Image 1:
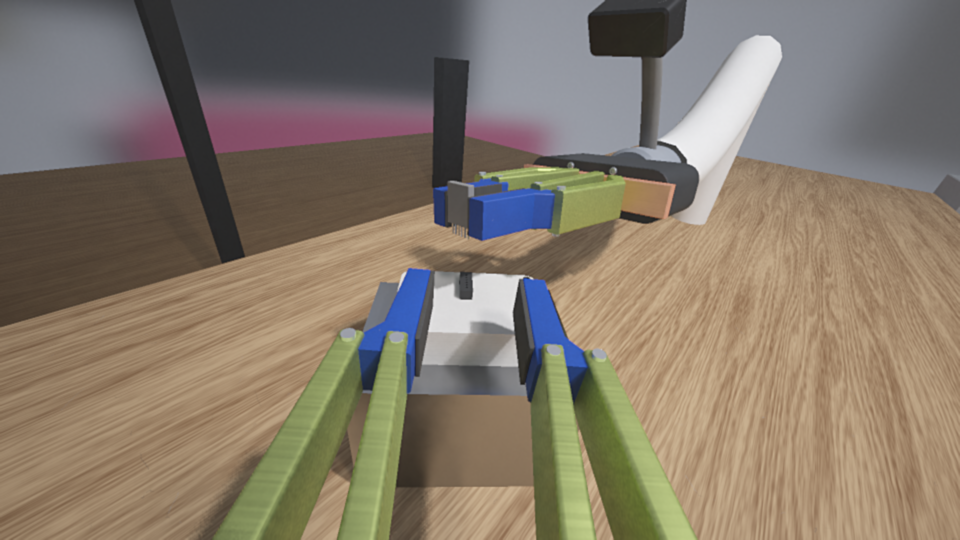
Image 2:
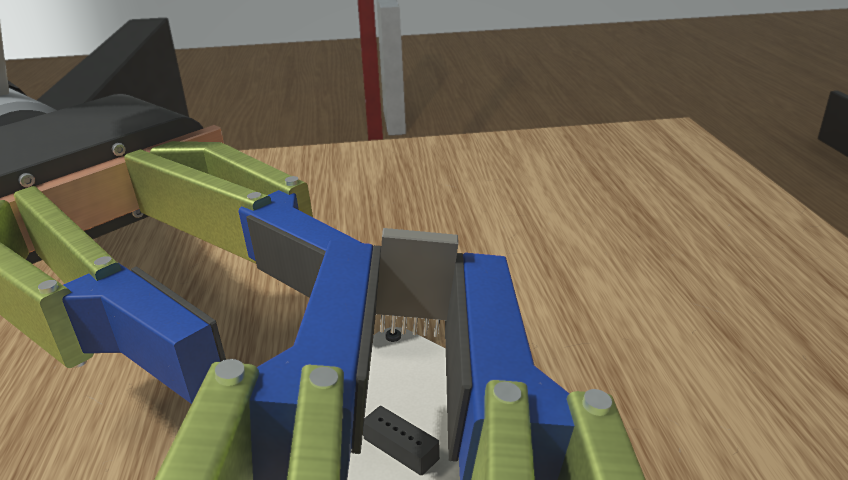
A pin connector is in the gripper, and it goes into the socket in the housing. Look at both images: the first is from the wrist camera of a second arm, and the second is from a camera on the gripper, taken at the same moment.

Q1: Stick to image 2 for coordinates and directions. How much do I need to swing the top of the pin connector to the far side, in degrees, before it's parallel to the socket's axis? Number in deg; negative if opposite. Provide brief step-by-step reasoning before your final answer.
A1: If it were straight, the pin connector would be seen about 52° from end-on
It's seen about 50° from end-on
Its top leans 52 - 50 = 2° to the near side, so its tip points to the far side
Answer: 2
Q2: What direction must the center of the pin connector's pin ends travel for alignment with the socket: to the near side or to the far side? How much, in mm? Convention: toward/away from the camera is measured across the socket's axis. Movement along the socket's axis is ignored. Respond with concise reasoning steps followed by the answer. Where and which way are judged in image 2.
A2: Image 2: tip at [408, 333], socket at [399, 430]
Image 1: tip at [460, 236], socket at [466, 280]
Let g be the gap along the axis, d the offset away from image 2's camera, and s the offset to the right in image 2
s ≈ 3.7 mm
In image 2 it looks 21.8 mm out along the axis: 0.7 g + 0.71 d - 0.01 s = 21.8
In image 1 it looks 23.3 mm out along the axis: 0.84 g - 0.39 d + 0.37 s = 23.3
Solving: g = 27.7 mm, d = 3.4 mm
Answer: near side, 3.4 mm
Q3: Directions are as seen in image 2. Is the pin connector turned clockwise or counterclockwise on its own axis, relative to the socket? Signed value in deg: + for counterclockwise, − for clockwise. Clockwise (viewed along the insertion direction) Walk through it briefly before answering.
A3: Across its tip, its midline runs from [380, 330] to [437, 335]
Matched to the socket, that would run from [387, 320] to [430, 347]
So it's rolled about 39° counterclockwise
Answer: 39
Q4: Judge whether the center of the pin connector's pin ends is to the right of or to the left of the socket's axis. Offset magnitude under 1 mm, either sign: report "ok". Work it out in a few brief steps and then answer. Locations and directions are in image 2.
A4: Tip at [408, 333], socket at [399, 430]
Gap along the axis ≈ 27.7 mm
Pushed straight in, it lands at [413, 419]
Its miss has a component of 14.5 px right
Scale that way ≈ 3.96 px/mm
Offset = 14.5 / 3.96 = 3.7 mm
Answer: right
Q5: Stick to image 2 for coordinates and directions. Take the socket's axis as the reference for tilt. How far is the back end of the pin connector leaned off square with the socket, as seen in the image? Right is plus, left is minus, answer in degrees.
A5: 8°
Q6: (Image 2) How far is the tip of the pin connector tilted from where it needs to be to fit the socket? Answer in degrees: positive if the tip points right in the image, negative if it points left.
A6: -8°
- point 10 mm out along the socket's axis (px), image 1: [467, 265]
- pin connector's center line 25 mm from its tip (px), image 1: [460, 188]
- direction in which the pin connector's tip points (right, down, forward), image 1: [-0.02, 0.92, 0.40]
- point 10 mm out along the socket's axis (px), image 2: [397, 400]
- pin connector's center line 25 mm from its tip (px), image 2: [419, 244]
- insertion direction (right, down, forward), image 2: [0.03, 0.86, 0.50]
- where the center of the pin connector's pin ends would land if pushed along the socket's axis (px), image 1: [457, 280]
